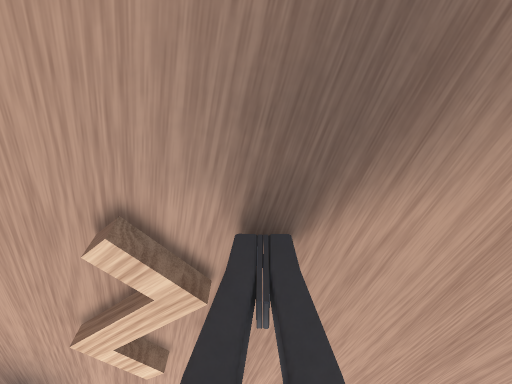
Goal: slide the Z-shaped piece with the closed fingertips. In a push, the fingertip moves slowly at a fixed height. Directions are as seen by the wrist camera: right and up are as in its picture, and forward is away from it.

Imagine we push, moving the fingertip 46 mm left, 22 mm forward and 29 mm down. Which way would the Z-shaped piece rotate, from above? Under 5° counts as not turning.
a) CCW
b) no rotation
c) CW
b

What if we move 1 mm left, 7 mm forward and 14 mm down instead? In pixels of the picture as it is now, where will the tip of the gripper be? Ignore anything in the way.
[259, 276]
